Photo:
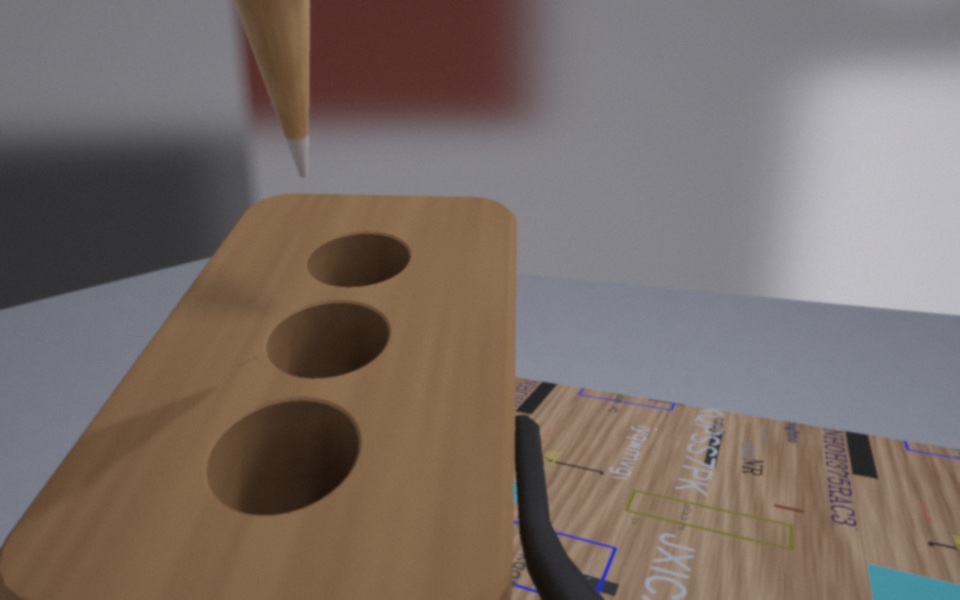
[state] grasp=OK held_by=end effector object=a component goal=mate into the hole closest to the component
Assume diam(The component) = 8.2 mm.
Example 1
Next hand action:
It's lined up and straight, so slide it straight in.
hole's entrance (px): (328, 336)
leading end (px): (303, 176)
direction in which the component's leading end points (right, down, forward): [0.00, 0.81, 0.58]
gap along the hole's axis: 20.7 mm
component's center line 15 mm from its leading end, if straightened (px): (277, 29)
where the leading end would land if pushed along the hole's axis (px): (330, 327)
